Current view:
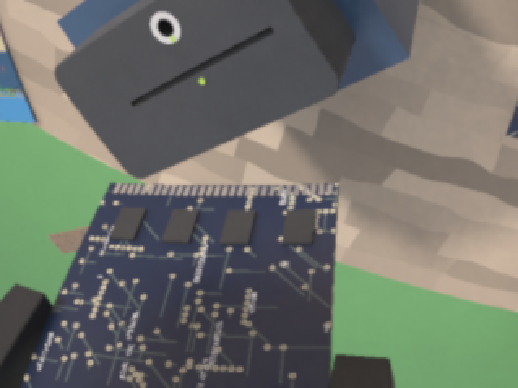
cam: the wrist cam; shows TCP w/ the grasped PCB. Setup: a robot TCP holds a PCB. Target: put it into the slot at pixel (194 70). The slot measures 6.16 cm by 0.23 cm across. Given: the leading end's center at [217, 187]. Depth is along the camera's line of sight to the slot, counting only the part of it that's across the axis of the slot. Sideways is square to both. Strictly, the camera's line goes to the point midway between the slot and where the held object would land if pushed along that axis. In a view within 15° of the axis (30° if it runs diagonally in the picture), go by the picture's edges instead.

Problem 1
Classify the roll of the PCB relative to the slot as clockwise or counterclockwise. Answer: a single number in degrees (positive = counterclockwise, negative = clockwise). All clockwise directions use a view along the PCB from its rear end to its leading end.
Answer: -27
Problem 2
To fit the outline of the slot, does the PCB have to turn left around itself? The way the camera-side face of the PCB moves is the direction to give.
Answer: Yes
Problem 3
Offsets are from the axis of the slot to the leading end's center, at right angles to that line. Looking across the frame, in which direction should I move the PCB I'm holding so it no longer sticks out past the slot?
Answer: To the left.
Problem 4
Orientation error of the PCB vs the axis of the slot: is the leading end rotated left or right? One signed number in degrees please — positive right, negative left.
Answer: -6
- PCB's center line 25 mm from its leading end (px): [195, 263]
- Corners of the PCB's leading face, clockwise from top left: [113, 182], [334, 182], [335, 187], [115, 187]
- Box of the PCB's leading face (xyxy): [113, 182, 335, 187]
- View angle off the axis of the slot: 39 deg
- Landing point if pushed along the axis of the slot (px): [261, 102]
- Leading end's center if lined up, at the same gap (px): [137, 147]
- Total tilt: 7 deg
